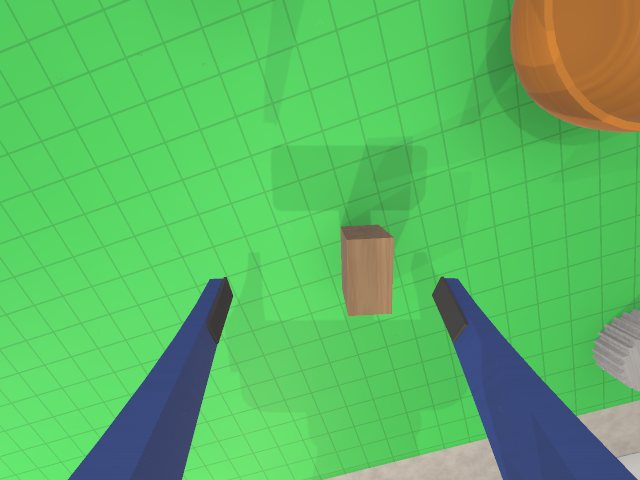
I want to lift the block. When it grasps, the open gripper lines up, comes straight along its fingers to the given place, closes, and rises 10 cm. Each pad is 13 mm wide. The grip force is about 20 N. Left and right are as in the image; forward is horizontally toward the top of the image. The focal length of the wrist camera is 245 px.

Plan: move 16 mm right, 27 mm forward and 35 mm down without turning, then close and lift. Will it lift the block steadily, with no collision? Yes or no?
Yes

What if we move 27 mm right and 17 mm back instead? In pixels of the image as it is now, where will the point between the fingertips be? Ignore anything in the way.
(390, 317)

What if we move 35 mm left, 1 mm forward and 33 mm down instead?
(270, 260)
